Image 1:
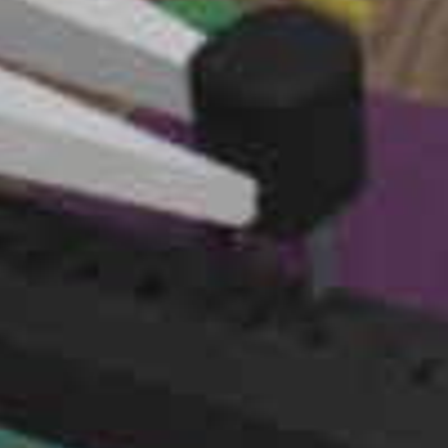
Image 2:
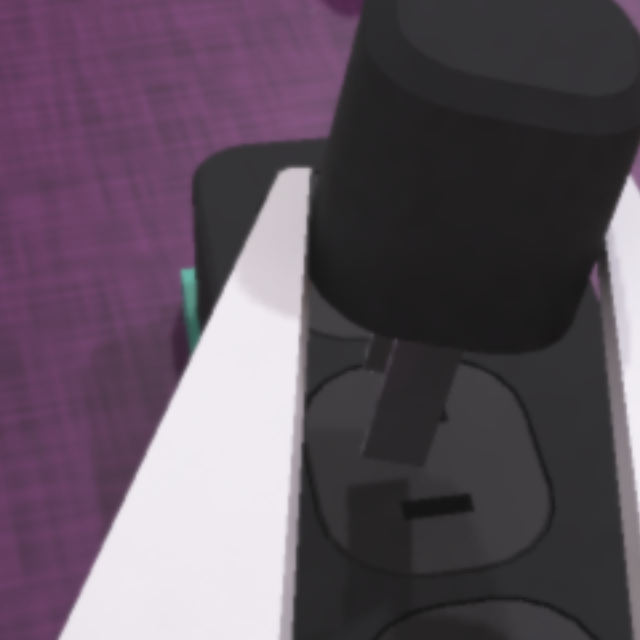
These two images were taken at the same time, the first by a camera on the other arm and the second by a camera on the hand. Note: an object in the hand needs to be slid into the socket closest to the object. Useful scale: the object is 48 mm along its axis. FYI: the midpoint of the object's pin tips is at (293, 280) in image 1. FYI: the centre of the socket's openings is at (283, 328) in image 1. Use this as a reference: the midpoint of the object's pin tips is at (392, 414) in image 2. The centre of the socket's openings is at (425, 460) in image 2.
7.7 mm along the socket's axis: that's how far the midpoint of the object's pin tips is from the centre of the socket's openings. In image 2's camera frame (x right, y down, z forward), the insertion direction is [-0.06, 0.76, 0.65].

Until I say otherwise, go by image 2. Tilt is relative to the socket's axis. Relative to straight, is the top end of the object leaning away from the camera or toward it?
It leans 3 degrees away from the camera.
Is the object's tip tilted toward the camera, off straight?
Yes.
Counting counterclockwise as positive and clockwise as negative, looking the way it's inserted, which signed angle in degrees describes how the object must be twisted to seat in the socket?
11°
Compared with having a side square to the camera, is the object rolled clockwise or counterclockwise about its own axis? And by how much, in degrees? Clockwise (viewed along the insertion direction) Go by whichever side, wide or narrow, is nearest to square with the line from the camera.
12° counterclockwise
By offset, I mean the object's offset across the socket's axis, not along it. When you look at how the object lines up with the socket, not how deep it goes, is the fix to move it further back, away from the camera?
Yes
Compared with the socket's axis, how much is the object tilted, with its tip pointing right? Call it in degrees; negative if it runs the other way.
-11
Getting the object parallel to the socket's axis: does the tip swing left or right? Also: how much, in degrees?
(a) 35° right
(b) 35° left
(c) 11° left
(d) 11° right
d
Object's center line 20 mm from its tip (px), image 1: (285, 188)
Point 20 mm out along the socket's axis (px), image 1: (285, 228)
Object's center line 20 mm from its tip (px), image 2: (439, 265)
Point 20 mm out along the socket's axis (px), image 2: (435, 321)
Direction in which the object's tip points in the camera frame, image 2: [-0.24, 0.76, 0.60]
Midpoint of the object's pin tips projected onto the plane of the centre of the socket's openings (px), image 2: (389, 466)
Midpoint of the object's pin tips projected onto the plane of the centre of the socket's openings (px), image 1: (292, 318)
